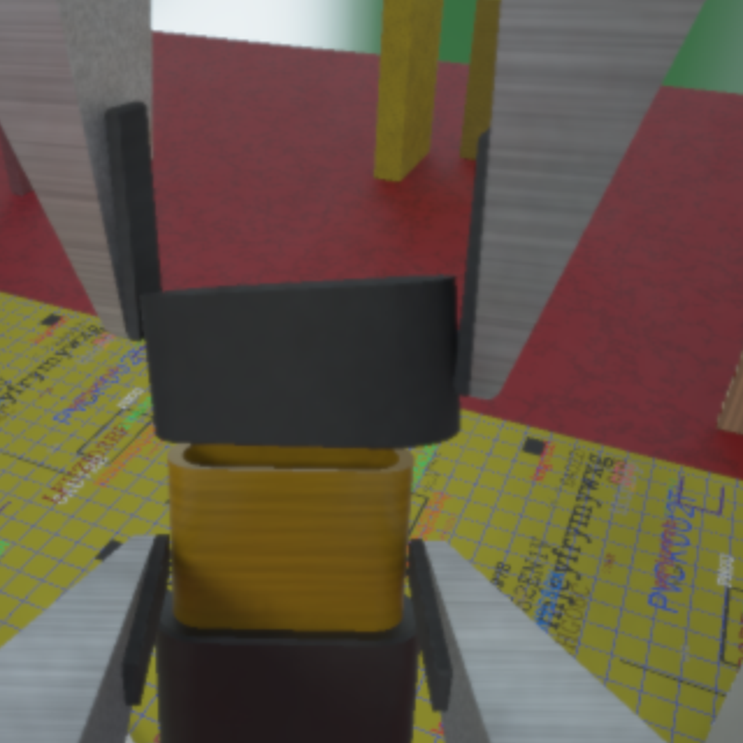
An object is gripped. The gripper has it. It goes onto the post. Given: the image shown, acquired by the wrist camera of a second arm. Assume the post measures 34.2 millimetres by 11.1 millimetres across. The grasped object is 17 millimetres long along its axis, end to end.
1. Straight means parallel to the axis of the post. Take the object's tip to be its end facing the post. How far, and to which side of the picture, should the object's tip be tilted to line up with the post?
5° to the left
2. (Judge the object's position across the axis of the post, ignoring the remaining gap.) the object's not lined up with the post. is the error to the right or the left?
to the right
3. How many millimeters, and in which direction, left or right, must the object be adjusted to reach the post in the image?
1.3 mm, left
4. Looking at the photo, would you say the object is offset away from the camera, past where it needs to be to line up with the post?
No
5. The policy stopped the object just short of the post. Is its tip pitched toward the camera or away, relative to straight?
Its tip is pitched toward the camera.
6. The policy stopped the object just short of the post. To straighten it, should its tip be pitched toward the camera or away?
Its tip should be pitched away from the camera.
